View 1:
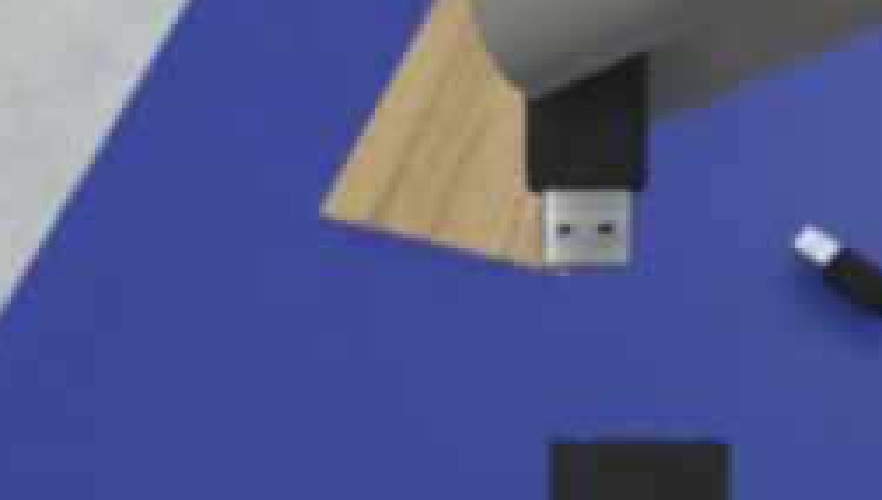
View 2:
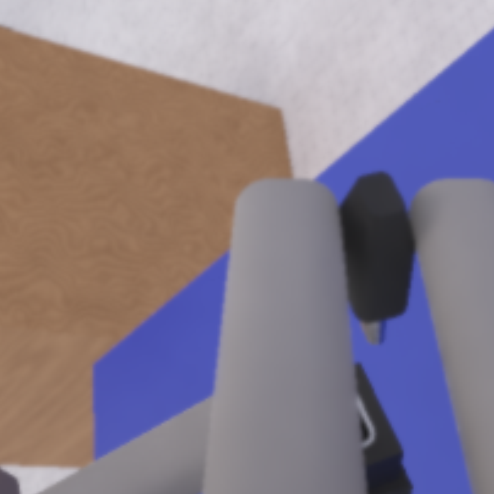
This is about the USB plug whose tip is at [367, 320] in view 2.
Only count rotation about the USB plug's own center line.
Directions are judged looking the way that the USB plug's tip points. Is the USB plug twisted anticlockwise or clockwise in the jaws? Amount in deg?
17° anticlockwise
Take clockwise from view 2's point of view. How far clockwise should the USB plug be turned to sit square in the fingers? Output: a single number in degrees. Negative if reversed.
17
